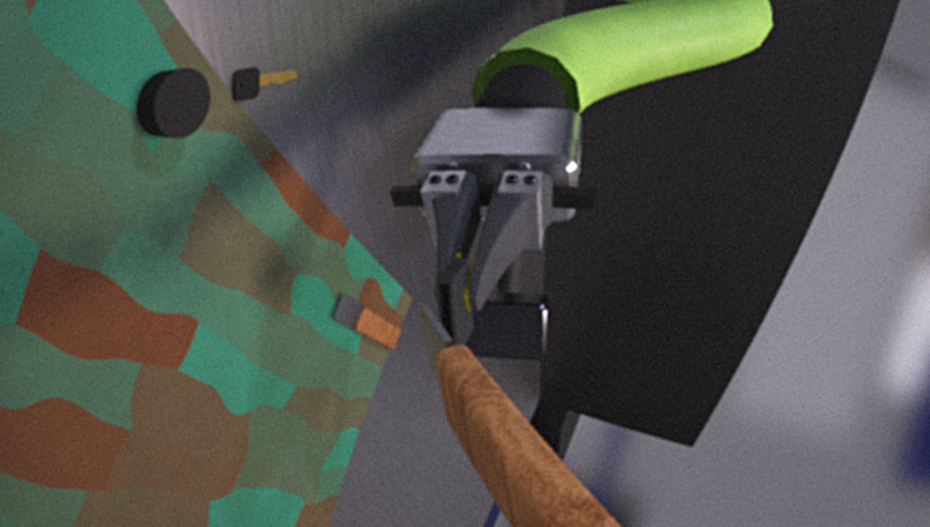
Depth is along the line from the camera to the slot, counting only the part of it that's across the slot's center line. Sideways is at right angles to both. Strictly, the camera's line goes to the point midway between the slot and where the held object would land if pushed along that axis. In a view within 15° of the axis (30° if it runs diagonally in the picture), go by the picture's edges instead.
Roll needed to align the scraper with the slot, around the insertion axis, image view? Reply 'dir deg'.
cw 3
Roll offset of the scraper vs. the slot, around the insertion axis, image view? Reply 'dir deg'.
ccw 3
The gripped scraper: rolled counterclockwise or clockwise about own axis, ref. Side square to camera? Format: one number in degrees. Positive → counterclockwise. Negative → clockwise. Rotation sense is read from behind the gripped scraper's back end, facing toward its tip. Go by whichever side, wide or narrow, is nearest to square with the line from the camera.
-20
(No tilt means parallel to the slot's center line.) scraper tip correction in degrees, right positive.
25
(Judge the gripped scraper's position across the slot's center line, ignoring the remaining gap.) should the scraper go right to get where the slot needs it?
yes
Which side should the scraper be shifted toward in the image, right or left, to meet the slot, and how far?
Right, 4.1 mm
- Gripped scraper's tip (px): (424, 332)
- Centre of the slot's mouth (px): (446, 320)
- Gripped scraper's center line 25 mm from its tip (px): (444, 366)
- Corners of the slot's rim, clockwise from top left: (438, 283), (448, 283), (454, 355), (445, 354)
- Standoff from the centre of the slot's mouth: 11.7 mm
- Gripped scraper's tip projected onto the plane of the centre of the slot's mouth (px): (434, 317)
